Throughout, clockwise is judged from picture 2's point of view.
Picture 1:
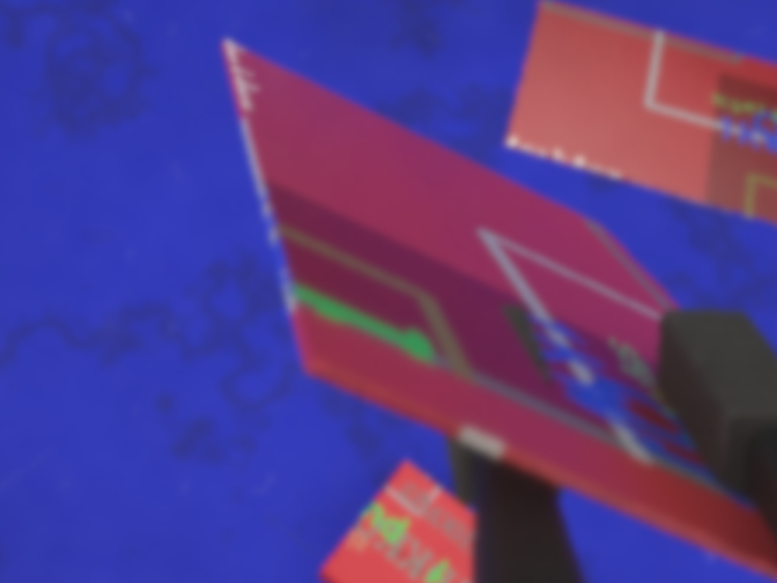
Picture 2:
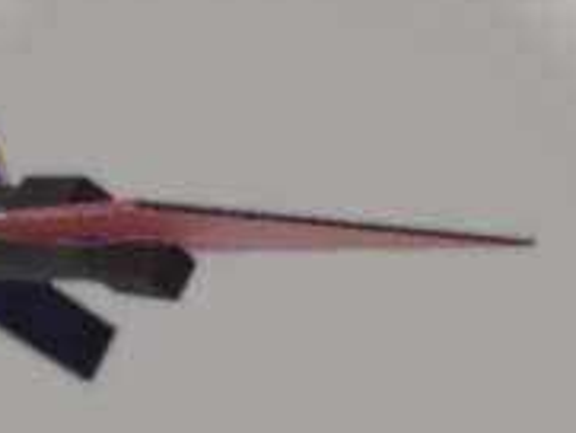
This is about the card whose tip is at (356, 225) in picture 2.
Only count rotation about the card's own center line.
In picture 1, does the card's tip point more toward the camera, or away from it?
away

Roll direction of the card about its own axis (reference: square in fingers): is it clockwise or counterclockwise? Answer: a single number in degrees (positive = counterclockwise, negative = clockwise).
27.0

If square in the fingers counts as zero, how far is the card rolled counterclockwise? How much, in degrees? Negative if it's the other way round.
27.0
